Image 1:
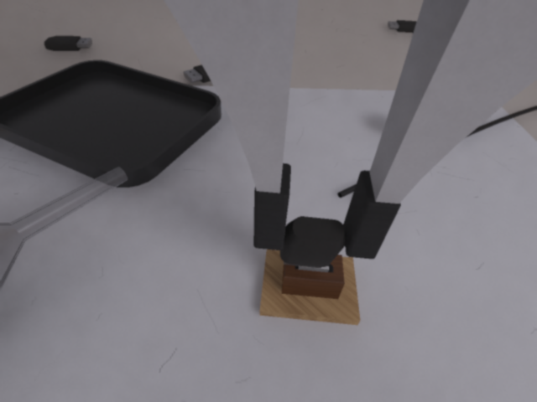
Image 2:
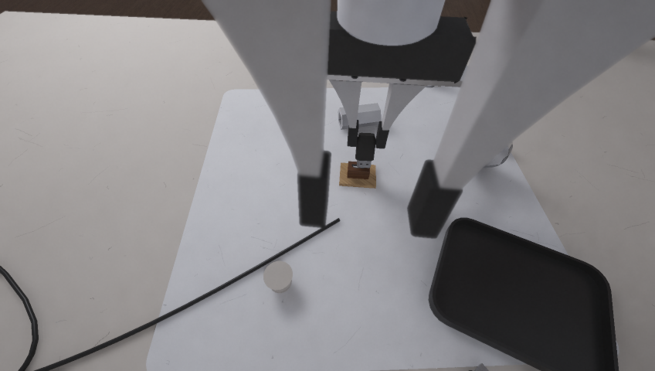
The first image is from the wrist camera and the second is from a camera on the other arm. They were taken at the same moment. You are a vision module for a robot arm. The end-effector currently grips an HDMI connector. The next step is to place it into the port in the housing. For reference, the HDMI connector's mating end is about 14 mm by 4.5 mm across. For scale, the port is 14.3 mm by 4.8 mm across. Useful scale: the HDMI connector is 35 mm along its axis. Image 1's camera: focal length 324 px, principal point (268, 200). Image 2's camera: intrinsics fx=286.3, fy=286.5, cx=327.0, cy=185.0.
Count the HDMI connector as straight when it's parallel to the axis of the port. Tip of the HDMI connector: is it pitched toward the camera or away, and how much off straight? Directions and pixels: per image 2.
Toward, 19°
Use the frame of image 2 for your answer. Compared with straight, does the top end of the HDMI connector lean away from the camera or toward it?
away
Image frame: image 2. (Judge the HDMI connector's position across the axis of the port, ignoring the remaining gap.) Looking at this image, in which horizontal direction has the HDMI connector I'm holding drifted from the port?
To the right.
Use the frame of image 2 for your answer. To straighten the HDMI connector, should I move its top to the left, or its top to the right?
Top to the right
